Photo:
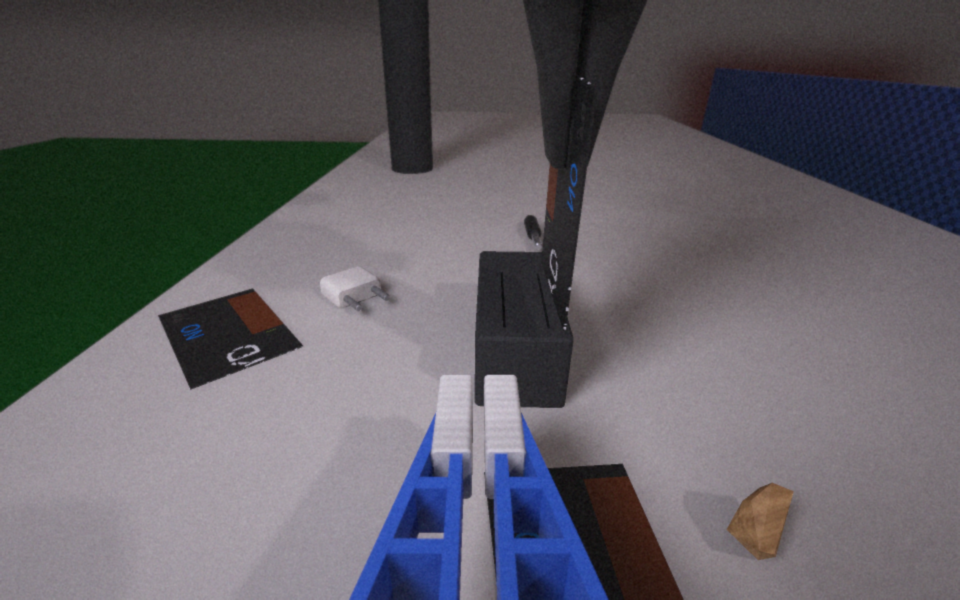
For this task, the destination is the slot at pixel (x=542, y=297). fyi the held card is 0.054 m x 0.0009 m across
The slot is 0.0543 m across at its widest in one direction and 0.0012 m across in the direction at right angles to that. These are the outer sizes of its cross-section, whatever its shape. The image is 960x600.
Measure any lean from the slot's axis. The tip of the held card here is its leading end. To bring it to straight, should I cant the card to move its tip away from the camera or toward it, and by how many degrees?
Tip toward the camera, 5°

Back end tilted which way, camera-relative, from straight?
Toward the camera.

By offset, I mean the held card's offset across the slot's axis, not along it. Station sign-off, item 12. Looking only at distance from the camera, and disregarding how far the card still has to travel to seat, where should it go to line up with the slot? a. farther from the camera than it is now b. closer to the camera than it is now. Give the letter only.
a

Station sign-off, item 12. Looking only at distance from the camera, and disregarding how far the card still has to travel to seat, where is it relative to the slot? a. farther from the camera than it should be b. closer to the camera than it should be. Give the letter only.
b

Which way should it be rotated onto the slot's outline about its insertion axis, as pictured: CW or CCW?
CW

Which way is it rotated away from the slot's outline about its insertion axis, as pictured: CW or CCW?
CCW

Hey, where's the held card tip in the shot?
(551, 293)

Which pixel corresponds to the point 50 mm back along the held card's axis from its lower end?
(563, 180)

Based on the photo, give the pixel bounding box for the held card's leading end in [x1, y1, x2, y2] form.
[541, 264, 564, 329]

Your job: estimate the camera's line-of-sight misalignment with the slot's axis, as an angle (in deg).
61°

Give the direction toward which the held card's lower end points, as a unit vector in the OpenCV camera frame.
[0.00, 0.83, 0.55]

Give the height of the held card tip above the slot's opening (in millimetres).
11 mm

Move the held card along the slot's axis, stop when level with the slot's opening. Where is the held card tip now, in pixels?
(549, 315)

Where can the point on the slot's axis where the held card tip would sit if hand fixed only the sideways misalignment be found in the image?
(544, 276)

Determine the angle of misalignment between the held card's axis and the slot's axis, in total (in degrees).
5°
